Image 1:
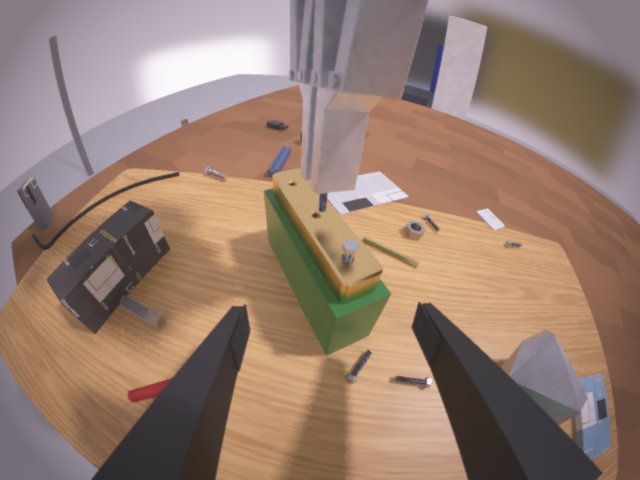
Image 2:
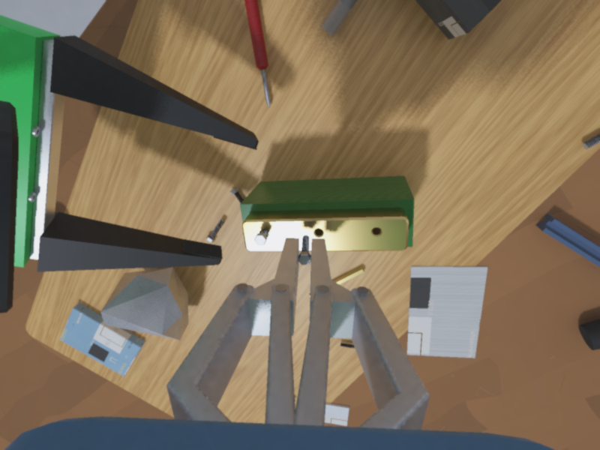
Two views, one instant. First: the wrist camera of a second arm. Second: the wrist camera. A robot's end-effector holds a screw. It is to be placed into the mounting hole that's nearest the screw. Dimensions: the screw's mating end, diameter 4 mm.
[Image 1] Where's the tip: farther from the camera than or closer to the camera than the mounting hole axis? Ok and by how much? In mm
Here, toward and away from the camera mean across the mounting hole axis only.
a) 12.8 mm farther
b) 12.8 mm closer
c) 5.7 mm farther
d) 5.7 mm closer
d
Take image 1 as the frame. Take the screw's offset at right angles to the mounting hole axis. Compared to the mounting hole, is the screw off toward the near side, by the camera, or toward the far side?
Toward the near side, 5.7 mm.
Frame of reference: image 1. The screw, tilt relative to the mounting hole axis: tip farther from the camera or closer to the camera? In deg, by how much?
7° closer
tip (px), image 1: (321, 210)
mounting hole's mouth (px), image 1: (316, 214)
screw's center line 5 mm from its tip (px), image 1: (322, 201)
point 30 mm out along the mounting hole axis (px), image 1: (319, 162)
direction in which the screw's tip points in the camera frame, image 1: [-0.06, 0.79, 0.60]
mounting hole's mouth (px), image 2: (318, 232)
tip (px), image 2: (305, 237)
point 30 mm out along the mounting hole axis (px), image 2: (312, 258)
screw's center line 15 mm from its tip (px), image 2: (305, 252)
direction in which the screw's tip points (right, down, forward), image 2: [0.04, -0.46, 0.89]
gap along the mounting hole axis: 7.4 mm
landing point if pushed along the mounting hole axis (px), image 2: (307, 232)
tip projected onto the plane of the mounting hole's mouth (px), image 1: (320, 222)
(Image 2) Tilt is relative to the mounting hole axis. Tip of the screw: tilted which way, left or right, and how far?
7° to the left
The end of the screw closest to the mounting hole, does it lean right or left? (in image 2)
It leans left.
